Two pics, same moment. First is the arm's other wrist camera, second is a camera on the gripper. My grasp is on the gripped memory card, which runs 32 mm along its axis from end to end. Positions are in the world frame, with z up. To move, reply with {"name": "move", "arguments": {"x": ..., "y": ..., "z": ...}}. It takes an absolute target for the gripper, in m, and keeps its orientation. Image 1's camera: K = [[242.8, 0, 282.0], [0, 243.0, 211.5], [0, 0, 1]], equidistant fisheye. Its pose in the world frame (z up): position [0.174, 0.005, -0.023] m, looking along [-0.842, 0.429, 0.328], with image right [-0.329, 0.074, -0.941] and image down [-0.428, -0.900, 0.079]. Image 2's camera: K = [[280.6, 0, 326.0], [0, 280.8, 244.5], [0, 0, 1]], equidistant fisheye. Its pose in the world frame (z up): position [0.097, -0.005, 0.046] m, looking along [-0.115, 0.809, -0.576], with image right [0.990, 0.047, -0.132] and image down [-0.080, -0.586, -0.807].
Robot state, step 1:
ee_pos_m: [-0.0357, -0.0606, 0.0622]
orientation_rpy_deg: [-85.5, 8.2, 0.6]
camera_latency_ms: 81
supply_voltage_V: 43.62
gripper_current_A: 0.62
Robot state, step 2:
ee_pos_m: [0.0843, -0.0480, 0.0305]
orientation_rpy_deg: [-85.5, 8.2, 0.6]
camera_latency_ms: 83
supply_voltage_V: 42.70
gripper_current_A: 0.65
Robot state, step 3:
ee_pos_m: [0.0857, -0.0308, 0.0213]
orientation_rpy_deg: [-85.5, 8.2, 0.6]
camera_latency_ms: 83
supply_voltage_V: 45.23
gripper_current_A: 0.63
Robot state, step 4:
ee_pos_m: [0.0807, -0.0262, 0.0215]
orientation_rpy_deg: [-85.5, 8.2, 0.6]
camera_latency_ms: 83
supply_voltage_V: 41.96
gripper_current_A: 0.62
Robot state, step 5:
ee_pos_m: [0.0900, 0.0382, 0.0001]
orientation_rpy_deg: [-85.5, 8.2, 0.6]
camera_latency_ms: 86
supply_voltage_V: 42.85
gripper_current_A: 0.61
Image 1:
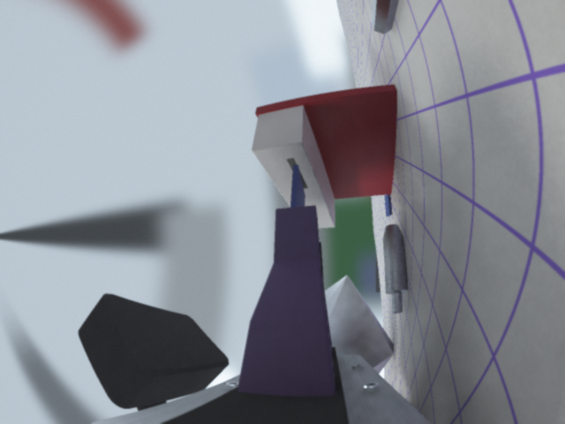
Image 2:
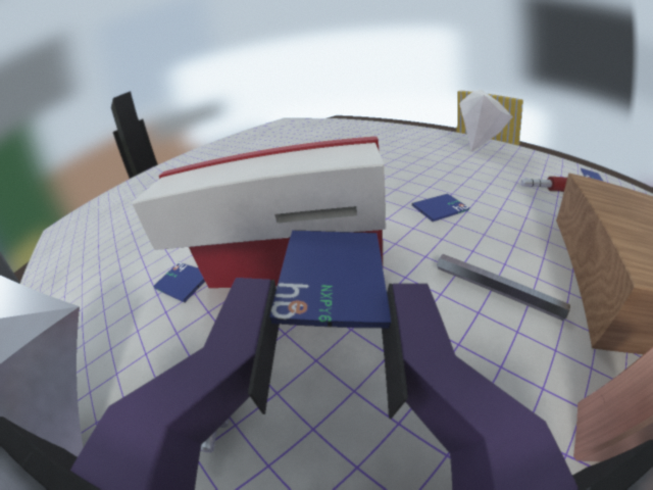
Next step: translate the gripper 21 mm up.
{"name": "move", "arguments": {"x": 0.0900, "y": 0.0382, "z": 0.0211}}
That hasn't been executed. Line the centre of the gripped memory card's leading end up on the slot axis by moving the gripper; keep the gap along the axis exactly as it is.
{"name": "move", "arguments": {"x": 0.0844, "y": 0.0382, "z": 0.0027}}
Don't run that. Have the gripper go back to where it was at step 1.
{"name": "move", "arguments": {"x": -0.0357, "y": -0.0606, "z": 0.0622}}
